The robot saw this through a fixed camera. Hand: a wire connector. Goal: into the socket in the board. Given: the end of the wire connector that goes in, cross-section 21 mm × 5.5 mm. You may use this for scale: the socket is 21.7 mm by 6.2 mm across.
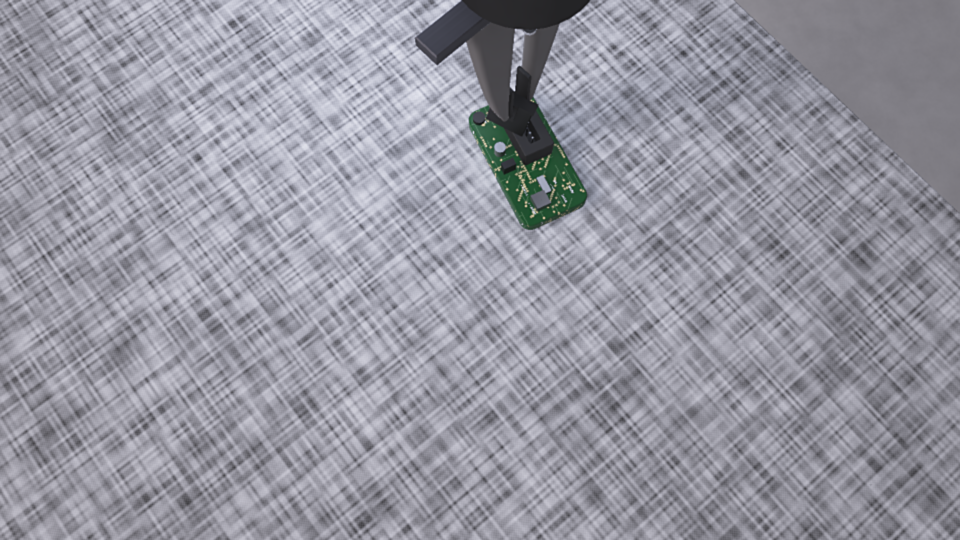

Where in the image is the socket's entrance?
[526, 124]

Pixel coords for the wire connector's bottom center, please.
[505, 123]

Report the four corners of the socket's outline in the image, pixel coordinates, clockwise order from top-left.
[511, 109], [522, 105], [541, 139], [530, 143]

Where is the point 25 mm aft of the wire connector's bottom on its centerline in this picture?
[514, 101]

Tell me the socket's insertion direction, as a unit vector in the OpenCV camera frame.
[0.00, 0.29, 0.96]

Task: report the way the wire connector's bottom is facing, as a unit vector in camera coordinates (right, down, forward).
[-0.14, 0.26, 0.95]

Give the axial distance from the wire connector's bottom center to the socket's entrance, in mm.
2.3 mm

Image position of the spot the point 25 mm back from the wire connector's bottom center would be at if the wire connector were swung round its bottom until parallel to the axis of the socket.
[507, 99]

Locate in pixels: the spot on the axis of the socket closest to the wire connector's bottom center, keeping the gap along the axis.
[526, 122]

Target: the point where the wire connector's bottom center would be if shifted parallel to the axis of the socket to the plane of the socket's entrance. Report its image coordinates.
[505, 125]

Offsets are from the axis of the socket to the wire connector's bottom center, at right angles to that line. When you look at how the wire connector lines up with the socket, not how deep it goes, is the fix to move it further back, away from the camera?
Yes

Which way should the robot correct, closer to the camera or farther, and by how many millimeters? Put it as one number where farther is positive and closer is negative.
+1.9 mm

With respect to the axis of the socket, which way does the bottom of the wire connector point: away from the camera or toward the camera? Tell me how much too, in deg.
away, 1 deg

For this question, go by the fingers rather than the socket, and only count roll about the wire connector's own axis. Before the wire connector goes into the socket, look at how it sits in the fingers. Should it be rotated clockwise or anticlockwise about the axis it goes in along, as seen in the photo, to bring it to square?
It should be rotated clockwise.

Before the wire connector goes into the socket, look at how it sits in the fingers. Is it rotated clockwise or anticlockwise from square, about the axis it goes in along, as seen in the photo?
It's rotated anticlockwise from square.

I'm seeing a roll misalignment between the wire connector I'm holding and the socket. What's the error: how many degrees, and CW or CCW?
39° CCW

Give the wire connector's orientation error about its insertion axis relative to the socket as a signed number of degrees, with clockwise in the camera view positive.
-39°
